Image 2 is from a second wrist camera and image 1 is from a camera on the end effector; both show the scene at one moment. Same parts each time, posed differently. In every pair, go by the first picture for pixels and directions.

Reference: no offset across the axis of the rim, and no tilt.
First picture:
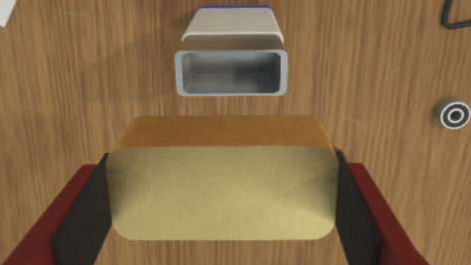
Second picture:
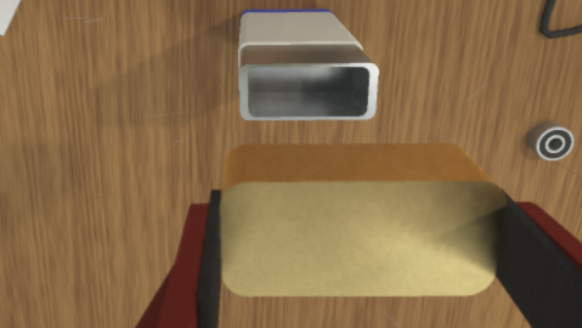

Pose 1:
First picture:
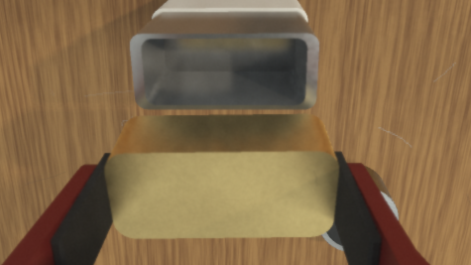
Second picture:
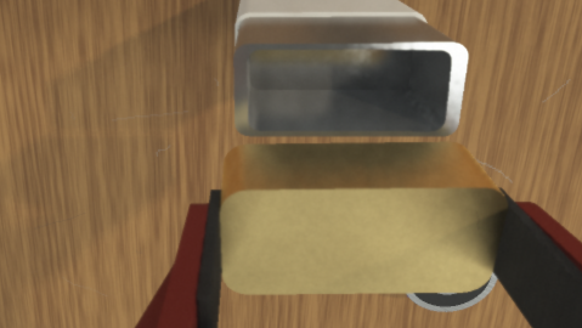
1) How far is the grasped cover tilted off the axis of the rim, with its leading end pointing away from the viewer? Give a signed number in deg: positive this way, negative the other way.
-5
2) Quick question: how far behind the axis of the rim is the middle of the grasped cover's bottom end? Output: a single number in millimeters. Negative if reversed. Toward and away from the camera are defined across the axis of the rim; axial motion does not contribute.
+20.0
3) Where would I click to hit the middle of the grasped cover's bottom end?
[224, 154]
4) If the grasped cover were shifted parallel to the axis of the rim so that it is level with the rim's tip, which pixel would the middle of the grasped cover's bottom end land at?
[225, 147]
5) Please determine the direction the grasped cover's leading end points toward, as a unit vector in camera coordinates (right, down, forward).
[0.00, -0.38, 0.93]

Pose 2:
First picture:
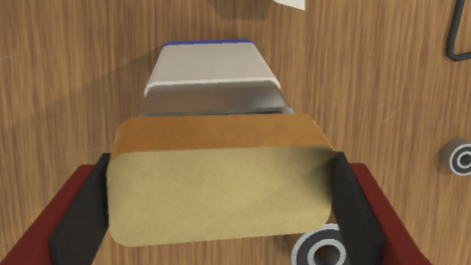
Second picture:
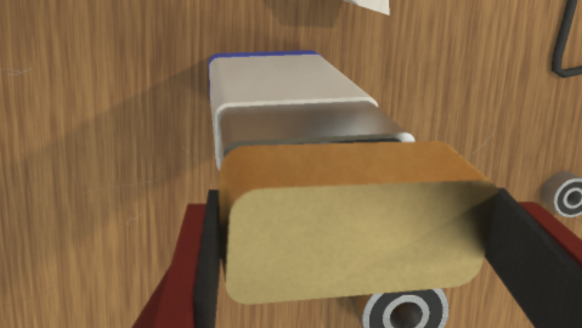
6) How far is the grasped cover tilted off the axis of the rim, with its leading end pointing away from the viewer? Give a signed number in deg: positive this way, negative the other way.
-7
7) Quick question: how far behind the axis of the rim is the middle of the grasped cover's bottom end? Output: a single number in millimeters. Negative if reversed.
-2.7
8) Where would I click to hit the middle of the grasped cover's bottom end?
[219, 156]
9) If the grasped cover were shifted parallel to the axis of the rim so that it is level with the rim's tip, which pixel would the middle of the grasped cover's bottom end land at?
[216, 133]
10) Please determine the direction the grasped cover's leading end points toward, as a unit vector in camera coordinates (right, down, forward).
[-0.16, -0.32, 0.93]

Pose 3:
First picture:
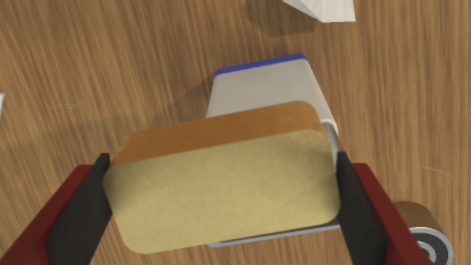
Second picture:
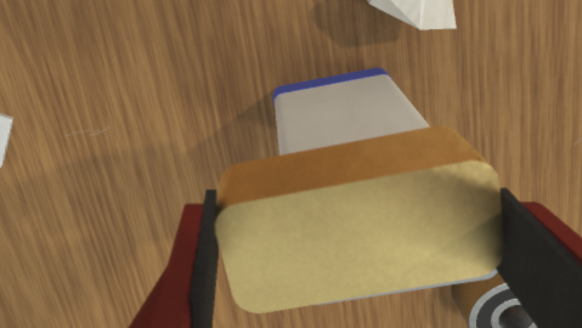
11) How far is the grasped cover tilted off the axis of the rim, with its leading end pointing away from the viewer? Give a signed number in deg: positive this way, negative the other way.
+1
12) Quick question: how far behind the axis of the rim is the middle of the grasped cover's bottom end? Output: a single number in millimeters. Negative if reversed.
-19.9
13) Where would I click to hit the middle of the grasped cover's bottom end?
[225, 157]
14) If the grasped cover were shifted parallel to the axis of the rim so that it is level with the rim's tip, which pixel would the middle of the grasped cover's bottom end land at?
[226, 145]
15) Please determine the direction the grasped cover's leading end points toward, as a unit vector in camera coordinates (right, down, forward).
[0.01, -0.28, 0.96]
